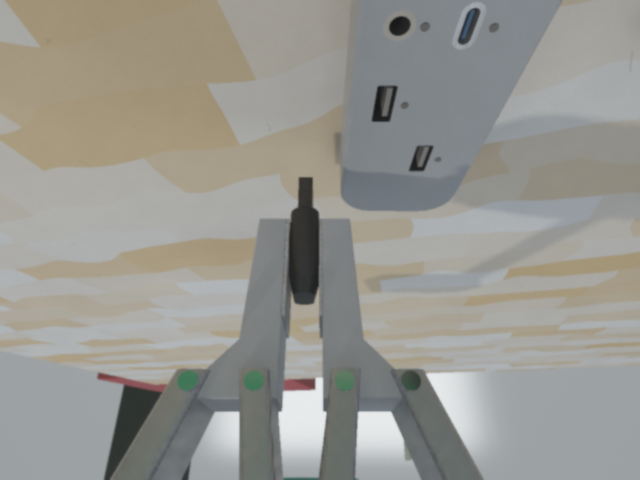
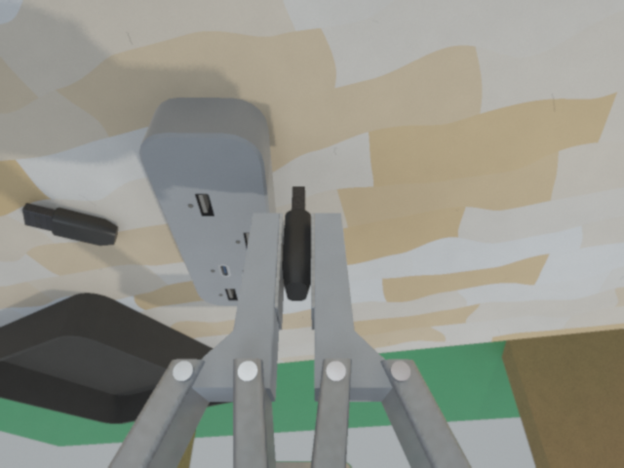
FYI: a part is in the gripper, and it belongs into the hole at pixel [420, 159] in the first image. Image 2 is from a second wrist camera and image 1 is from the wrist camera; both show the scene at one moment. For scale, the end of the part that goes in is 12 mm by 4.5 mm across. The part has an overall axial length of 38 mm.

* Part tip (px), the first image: (306, 187)
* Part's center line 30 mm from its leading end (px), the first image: (304, 271)
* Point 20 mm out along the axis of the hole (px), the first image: (428, 213)
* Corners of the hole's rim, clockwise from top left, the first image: (416, 145), (434, 145), (424, 171), (408, 171)
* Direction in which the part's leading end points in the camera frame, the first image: [0.00, -0.89, 0.46]
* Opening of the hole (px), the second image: (205, 205)
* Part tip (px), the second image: (299, 198)
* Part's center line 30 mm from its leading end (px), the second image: (297, 268)
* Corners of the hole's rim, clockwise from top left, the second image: (194, 193), (208, 193), (215, 216), (201, 216)
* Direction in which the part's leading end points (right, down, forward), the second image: [0.00, -0.78, 0.62]
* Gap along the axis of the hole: 5 mm
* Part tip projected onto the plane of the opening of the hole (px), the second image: (299, 188)
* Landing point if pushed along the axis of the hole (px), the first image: (306, 175)
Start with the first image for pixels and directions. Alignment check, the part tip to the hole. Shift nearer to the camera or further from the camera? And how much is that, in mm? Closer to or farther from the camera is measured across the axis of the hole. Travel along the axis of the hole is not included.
Nearer, 4 mm
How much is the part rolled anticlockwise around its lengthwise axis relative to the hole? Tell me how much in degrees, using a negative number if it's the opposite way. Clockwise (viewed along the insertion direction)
+1
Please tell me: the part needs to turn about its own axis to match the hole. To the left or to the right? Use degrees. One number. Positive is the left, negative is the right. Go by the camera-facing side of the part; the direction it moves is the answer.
-1
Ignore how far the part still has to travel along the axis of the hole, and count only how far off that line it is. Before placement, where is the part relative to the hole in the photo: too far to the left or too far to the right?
It's too far to the left.
